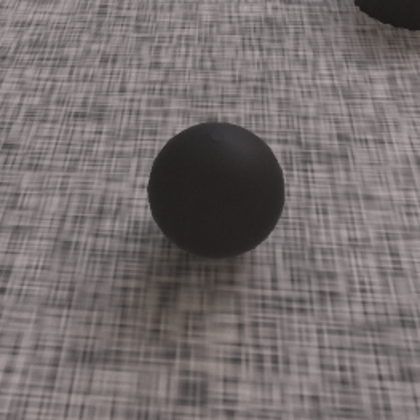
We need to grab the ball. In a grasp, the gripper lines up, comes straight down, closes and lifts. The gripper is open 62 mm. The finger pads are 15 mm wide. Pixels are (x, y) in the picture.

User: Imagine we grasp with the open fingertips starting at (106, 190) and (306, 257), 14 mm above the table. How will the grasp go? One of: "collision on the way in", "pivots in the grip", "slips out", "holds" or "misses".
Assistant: holds
